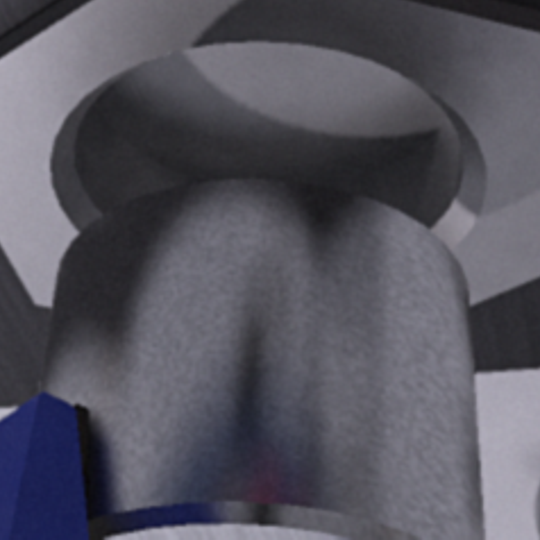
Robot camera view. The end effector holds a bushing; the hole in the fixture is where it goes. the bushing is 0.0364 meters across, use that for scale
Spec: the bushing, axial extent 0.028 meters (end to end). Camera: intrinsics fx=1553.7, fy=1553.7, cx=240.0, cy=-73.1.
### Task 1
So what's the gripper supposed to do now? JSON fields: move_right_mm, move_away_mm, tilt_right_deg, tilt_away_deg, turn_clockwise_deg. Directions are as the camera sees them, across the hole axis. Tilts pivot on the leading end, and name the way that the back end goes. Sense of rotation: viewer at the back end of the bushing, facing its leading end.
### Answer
{"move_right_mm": 0.1, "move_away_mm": -0.1, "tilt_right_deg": 0, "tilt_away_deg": 0, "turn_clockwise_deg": 0}
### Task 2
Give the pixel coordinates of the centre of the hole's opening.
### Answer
[267, 186]
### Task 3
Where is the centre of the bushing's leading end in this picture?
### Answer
[261, 301]
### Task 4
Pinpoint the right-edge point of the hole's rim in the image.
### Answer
[463, 195]
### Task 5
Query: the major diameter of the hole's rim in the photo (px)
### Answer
393 px
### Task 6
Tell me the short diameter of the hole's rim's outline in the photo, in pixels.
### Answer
233 px
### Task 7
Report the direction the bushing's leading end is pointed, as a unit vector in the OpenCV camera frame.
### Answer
[0.05, -0.71, 0.71]
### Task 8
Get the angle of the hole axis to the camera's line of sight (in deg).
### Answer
54°
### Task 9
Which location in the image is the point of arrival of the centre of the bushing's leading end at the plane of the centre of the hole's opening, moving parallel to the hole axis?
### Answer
[266, 186]
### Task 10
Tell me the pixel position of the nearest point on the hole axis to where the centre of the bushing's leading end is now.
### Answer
[262, 300]
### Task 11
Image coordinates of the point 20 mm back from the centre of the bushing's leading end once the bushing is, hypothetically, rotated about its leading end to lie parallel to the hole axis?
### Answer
[252, 522]
